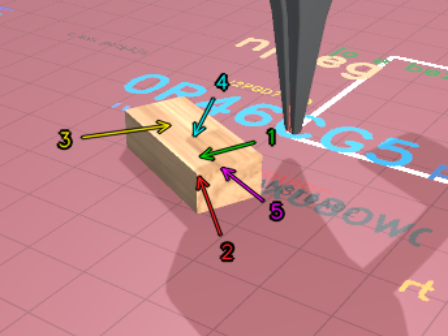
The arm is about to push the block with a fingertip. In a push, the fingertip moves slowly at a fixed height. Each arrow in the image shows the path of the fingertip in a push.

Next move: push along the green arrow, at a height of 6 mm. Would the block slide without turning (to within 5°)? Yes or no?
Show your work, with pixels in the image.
The push goes from [254, 142] to [201, 156].
In the image, it goes mostly left.
The center of mass is at [189, 150]. Projected to the push's height, it's at [190, 159].
The push's line passes through the center of mass.
Pushing left, through the center of mass, slides it with almost no turn.
Answer: Yes
